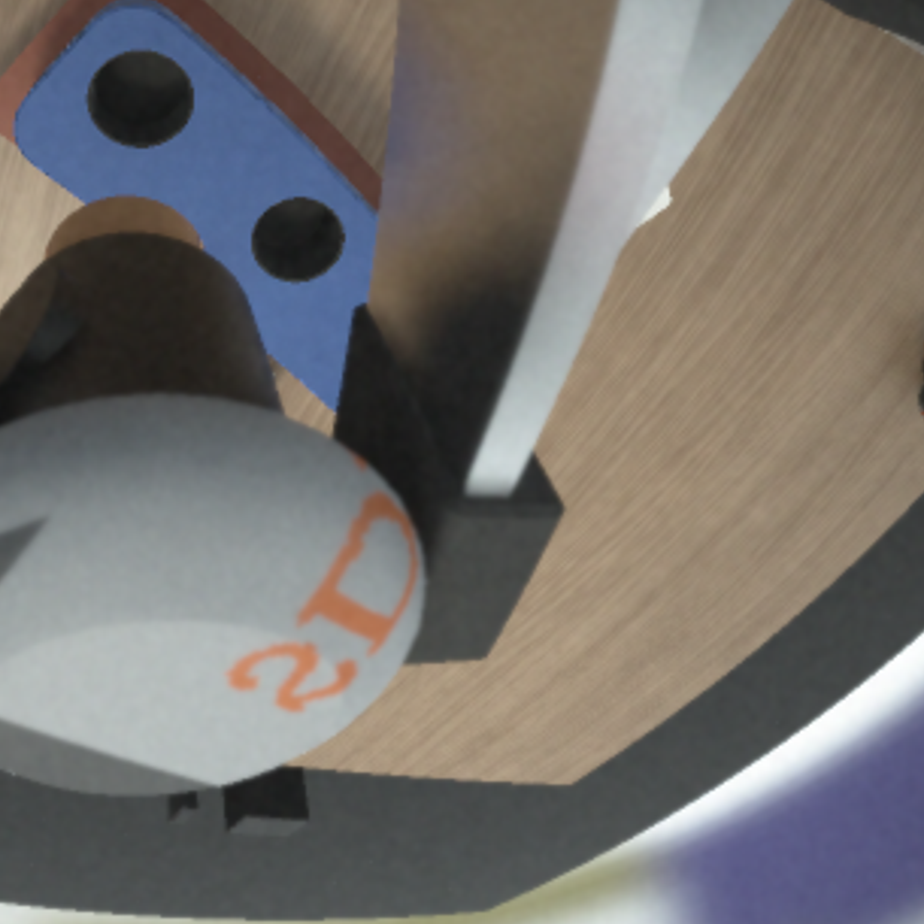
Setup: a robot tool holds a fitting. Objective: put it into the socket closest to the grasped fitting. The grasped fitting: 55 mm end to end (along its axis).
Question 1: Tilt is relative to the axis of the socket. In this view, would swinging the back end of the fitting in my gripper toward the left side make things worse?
No
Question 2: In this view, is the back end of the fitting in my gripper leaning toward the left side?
No
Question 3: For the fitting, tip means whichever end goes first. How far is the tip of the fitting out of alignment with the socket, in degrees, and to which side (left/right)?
2 degrees, left
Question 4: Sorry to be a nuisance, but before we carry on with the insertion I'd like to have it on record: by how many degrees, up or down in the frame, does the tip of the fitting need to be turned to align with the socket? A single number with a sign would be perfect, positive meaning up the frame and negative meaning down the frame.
-2°
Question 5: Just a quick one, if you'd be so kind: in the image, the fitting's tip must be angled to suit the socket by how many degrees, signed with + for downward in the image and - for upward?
+2°
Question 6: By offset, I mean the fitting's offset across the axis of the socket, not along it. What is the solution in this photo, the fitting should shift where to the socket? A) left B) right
B
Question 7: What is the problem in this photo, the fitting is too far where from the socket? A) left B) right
A
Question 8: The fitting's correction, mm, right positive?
2.1 mm
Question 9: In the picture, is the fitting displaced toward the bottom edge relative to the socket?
Yes
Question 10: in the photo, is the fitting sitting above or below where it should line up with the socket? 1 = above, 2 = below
2
